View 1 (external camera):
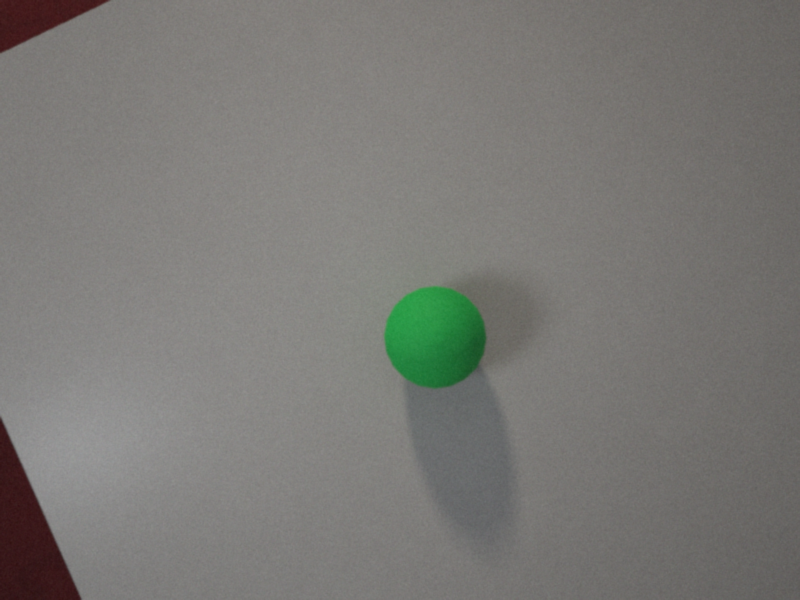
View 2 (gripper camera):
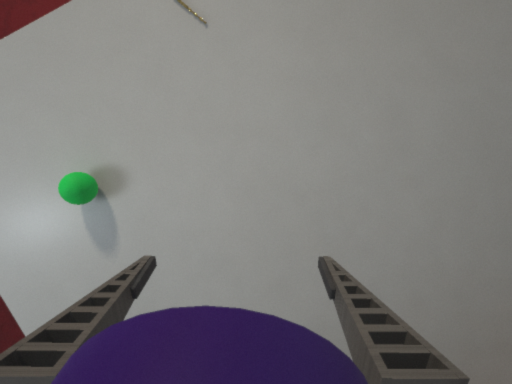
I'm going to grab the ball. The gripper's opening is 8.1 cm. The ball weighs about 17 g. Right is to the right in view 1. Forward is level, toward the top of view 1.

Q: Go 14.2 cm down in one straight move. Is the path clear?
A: Yes.
